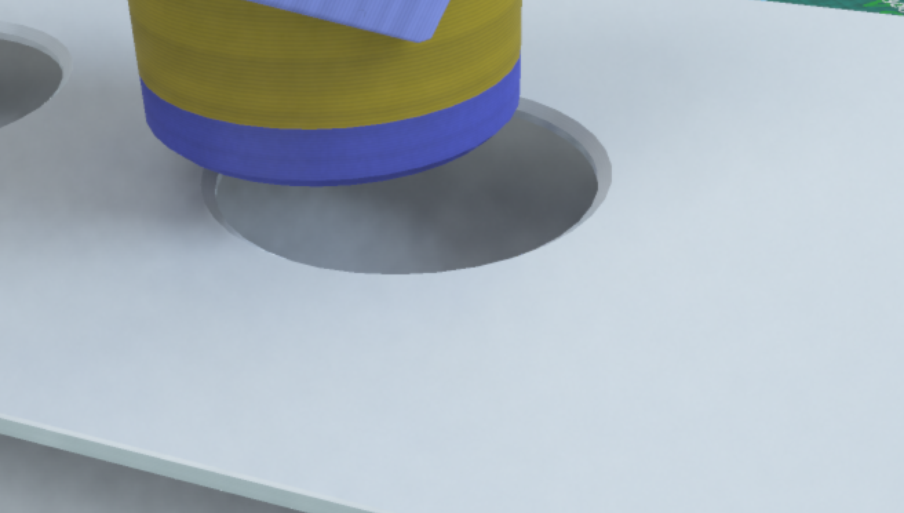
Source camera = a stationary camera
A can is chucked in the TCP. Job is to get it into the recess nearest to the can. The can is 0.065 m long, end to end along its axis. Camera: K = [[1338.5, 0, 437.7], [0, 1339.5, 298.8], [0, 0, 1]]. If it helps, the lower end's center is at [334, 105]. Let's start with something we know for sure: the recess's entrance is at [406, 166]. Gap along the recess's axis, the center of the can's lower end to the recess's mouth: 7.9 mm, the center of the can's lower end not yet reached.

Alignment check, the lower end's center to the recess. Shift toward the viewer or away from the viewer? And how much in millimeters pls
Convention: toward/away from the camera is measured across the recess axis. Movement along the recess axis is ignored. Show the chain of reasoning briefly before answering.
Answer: Lower end at [334, 105], recess at [406, 166]
Gap along the axis ≈ 7.9 mm
Pushed straight in, it lands at [337, 150]
Its miss has a component of 19.5 px away from the viewer
Scale that way ≈ 2.86 px/mm
Offset = 19.5 / 2.86 = 6.8 mm
Final answer: 6.8 mm toward
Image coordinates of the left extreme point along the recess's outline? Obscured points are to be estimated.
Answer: [214, 176]
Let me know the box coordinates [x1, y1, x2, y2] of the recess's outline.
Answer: [215, 88, 597, 266]
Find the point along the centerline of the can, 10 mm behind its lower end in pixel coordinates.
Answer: [330, 45]
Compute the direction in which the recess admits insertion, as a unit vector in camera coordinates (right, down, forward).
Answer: [0.02, 0.84, 0.54]
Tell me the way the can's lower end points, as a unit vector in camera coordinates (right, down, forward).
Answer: [0.02, 0.84, 0.54]
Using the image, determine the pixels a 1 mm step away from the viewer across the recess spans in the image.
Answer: 2.9
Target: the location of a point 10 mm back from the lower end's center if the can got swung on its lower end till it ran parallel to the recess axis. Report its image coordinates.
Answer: [330, 45]
